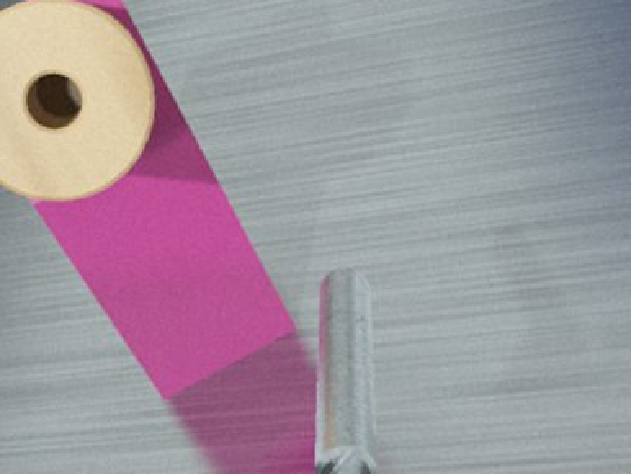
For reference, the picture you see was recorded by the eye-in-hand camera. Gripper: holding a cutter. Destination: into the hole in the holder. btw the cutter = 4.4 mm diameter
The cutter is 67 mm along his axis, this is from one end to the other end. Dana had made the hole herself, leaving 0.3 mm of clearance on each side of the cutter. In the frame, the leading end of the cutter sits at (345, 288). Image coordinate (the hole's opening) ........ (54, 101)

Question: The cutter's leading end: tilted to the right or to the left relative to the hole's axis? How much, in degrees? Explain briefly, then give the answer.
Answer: Leading end at (345, 288)
20 mm back along its center line: (345, 402)
If it were straight, that would be at (384, 337)
The difference has a component of 36.1 px to the left
At about 13.11 px/mm, that's 36.1 / 13.11 = 2.8 mm
Its tail end leans asin(2.8 / 20) = 8° that way, so its leading end points to the right
Answer: right, 8°
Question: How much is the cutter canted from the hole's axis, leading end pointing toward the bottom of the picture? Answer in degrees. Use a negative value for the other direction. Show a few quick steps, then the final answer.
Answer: Leading end at (345, 288)
20 mm back along its center line: (345, 402)
If it were straight, that would be at (384, 337)
The difference has a component of 66.9 px toward the bottom of the picture
At about 12.87 px/mm, that's 66.9 / 12.87 = 5.2 mm
Its tail end leans asin(5.2 / 20) = 15° that way, so its leading end points toward the top of the picture
Answer: -15
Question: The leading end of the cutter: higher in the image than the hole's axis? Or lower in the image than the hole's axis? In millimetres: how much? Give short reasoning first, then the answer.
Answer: Leading end at (345, 288), hole at (54, 101)
Gap along the axis ≈ 9.4 mm
Pushed straight in, it lands at (330, 270)
Its miss has a component of 171.8 px toward the bottom of the picture
Scale that way ≈ 10.9 px/mm
Offset = 171.8 / 10.9 = 15.8 mm
Answer: lower, 15.8 mm
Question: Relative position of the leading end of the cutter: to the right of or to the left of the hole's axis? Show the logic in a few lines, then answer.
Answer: Leading end at (345, 288), hole at (54, 101)
Gap along the axis ≈ 9.4 mm
Pushed straight in, it lands at (330, 270)
Its miss has a component of 273.4 px to the right
Scale that way ≈ 10.88 px/mm
Offset = 273.4 / 10.88 = 25.1 mm
Answer: right
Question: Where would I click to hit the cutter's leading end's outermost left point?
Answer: (325, 287)
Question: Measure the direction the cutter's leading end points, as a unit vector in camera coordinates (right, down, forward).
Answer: [0.04, -0.49, 0.87]
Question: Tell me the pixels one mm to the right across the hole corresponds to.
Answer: 11.3
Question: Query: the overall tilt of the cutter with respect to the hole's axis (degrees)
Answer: 17°
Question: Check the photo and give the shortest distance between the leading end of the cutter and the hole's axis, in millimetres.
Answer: 29.7 mm
